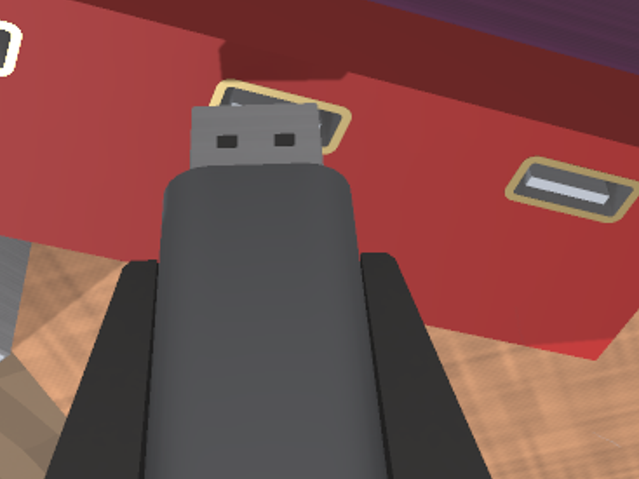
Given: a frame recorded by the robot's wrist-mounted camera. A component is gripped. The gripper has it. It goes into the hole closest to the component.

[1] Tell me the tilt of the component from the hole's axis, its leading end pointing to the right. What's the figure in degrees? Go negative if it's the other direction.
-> -1
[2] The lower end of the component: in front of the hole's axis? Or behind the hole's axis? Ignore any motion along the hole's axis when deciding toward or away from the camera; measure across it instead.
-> In front
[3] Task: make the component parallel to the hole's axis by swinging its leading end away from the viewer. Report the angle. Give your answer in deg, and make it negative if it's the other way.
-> -3
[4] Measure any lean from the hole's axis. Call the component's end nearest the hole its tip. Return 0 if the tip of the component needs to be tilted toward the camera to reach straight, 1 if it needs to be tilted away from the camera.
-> 0
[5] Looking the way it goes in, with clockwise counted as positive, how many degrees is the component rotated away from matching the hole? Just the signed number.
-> -20
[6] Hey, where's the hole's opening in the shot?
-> (278, 117)
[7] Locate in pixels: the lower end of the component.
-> (255, 121)
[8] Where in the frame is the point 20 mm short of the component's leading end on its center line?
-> (259, 270)
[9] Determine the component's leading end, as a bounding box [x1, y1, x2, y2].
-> [191, 101, 317, 141]
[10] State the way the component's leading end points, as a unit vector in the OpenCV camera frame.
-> [-0.04, -0.59, 0.80]
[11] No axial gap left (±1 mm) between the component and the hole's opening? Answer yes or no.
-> No
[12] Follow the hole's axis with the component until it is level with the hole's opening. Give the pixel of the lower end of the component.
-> (255, 90)
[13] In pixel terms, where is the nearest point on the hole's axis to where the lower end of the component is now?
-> (279, 148)
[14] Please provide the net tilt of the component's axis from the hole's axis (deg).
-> 4
